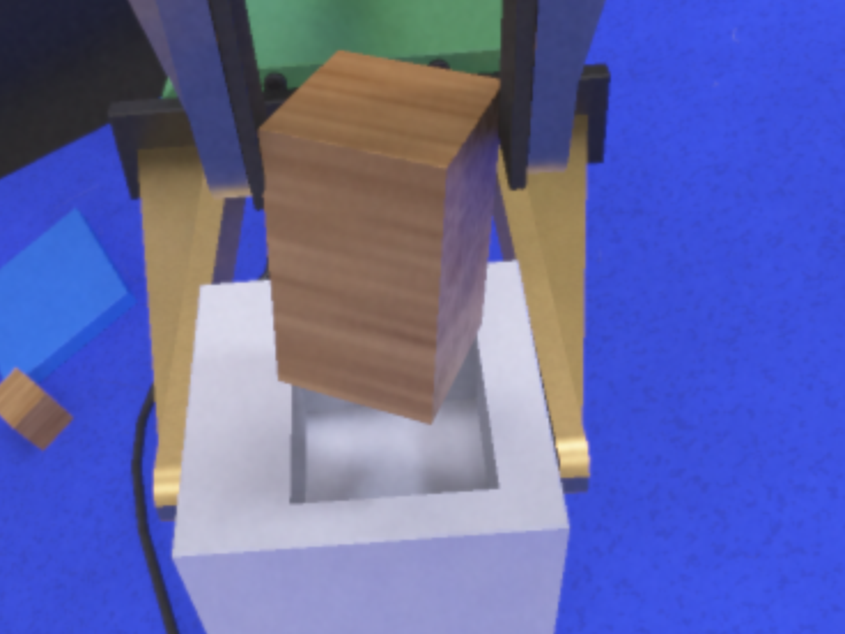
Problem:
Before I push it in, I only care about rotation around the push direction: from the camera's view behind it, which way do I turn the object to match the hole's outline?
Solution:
Counterclockwise

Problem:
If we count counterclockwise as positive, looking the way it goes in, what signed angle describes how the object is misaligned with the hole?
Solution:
-24°

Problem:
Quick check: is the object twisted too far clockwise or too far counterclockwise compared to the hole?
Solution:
clockwise

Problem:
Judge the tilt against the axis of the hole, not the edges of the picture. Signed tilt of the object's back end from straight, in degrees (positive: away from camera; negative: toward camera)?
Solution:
+9°

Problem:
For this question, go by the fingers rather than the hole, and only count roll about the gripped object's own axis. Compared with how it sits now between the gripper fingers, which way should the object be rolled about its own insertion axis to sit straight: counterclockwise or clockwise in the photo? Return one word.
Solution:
counterclockwise

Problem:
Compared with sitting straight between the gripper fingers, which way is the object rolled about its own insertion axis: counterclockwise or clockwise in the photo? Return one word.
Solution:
clockwise

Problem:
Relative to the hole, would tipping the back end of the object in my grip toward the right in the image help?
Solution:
No

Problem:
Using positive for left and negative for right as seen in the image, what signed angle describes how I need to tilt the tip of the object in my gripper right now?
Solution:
-5°

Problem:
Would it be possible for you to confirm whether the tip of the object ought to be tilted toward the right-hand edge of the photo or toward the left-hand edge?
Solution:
It ought to be tilted toward the right-hand edge.
